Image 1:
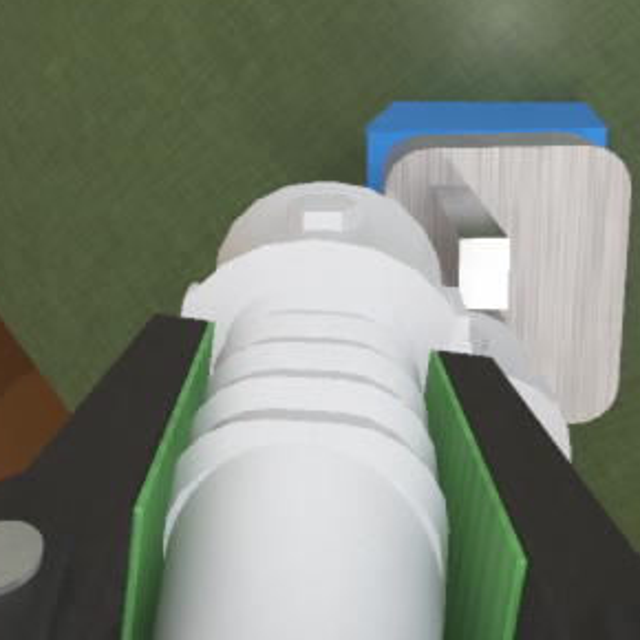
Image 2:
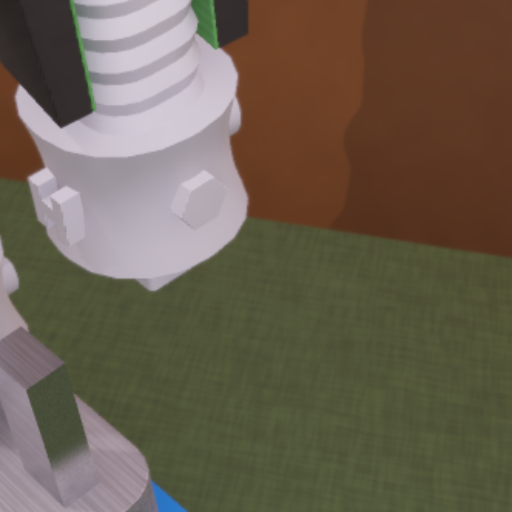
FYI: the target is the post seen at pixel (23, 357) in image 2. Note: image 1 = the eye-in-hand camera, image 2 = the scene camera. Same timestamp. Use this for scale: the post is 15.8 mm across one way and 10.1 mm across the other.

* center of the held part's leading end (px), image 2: (151, 244)

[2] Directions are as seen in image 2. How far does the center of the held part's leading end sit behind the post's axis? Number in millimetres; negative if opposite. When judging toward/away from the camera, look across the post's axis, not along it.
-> 10

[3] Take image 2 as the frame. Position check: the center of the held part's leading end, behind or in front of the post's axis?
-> behind

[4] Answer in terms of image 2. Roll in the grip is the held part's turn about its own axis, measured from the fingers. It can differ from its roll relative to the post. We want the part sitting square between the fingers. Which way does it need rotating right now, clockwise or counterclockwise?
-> It needs rotating clockwise, by 7°.

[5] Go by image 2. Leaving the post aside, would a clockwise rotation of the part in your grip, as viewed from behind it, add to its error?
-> No
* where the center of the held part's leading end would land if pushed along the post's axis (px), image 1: (329, 247)
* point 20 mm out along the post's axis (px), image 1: (509, 320)
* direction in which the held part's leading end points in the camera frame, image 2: [0.10, 0.68, 0.72]

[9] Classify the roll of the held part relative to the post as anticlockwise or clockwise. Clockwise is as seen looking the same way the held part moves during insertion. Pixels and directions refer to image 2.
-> clockwise

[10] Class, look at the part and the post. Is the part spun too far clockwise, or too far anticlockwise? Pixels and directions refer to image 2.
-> clockwise
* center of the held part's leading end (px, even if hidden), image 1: (328, 273)
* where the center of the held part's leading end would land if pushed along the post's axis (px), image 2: (160, 289)

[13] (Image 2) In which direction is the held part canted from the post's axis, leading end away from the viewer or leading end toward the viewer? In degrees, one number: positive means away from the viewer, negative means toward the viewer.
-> 1

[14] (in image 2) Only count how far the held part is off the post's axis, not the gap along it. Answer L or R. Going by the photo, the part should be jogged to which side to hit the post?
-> L

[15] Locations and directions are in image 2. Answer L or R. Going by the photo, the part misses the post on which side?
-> R
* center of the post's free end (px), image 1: (483, 274)
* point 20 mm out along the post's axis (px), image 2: (1, 289)
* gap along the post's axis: 13 mm

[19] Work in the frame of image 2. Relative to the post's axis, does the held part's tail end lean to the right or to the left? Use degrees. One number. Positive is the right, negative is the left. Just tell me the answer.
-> 2

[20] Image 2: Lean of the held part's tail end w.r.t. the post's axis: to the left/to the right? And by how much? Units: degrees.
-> right, 2 degrees
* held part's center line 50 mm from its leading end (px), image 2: (118, 39)

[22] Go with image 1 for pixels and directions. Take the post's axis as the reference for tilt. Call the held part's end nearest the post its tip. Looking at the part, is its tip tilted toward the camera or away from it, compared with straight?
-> away

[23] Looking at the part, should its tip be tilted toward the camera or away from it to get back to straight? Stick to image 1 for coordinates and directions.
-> toward
